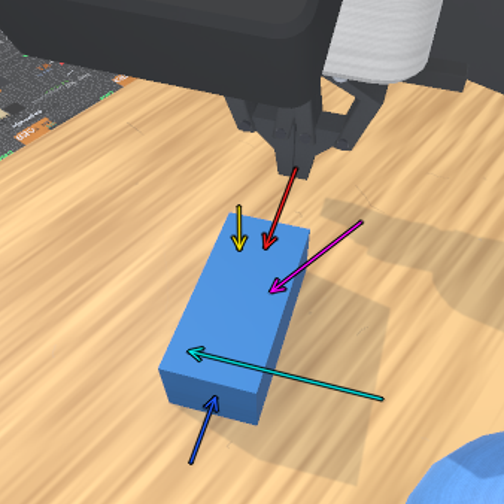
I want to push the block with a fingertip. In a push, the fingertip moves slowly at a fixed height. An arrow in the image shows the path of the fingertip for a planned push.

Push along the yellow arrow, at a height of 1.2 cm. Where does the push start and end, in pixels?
From [239, 206] to [239, 249]

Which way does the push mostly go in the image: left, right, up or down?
down

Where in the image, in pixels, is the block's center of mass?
[242, 312]

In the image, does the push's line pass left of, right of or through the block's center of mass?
Through it

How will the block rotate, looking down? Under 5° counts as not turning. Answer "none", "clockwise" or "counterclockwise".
none
